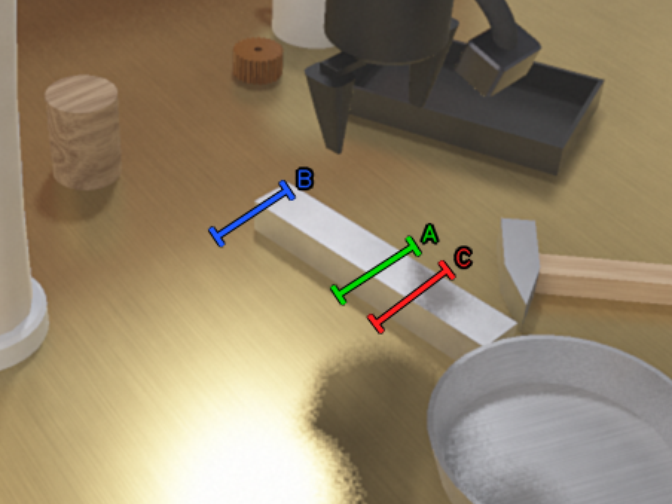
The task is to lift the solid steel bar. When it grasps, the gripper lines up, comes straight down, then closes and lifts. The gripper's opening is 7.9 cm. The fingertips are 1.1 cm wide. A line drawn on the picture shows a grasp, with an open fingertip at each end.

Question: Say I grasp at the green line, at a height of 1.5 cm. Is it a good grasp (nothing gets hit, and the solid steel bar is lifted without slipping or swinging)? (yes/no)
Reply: yes
